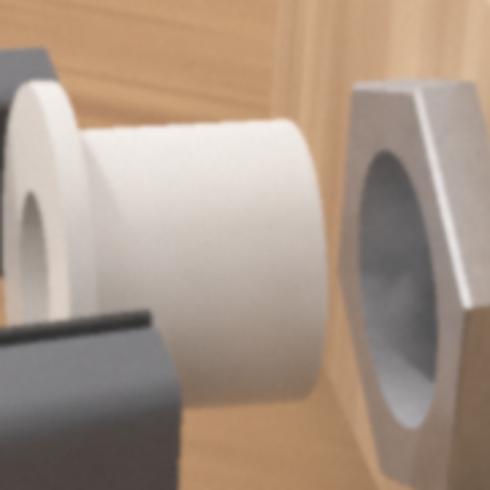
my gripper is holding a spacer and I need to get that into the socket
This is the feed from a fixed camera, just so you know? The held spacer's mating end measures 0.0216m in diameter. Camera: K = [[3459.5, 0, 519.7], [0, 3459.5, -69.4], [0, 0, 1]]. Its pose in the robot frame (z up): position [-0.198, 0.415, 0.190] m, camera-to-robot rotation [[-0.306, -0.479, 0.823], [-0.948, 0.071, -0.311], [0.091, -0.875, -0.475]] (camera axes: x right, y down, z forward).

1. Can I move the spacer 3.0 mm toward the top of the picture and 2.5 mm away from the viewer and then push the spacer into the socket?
Not yet. That move goes the wrong way. Tilt the spacer's back end 2 deg toward the bottom of the picture, pivoting on its leading end. Shift the spacer 3.0 mm toward the bottom of the picture and 2.5 mm away from the viewer. Then slide it straight in.
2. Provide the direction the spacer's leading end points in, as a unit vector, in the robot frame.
[-0.03, -1.00, -0.03]
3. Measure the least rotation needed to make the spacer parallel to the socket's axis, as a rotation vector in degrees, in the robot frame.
[-2, 0, 1]
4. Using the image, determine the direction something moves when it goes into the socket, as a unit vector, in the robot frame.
[0.00, -1.00, 0.00]
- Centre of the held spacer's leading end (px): [292, 260]
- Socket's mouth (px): [396, 288]
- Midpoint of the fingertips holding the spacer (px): [104, 288]
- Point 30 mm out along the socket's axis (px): [17, 329]
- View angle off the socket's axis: 74 deg
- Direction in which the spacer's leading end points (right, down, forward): [0.95, -0.03, 0.30]
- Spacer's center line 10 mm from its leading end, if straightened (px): [165, 273]
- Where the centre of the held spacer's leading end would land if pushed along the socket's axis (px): [401, 249]
